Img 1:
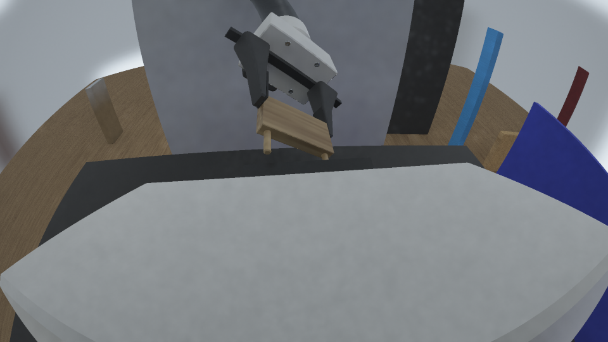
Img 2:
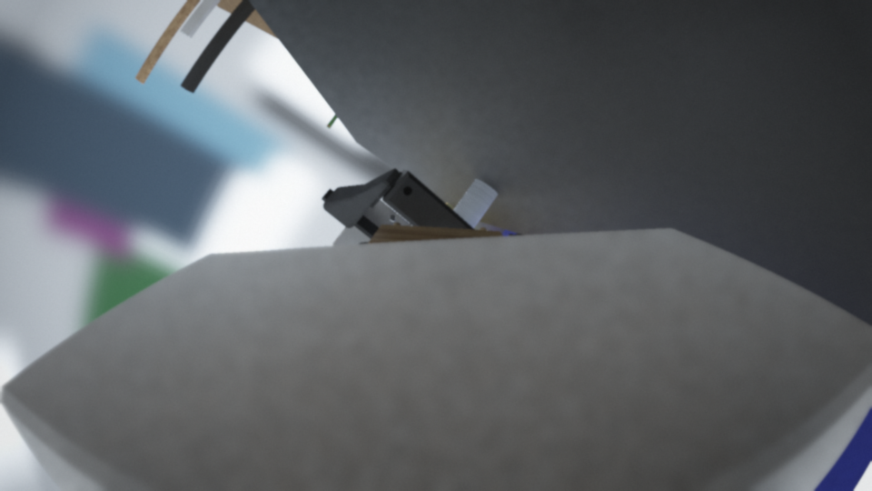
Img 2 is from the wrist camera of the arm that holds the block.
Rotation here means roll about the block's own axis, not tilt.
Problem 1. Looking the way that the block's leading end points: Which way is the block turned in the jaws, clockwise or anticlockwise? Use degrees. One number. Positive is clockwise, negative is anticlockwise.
+7
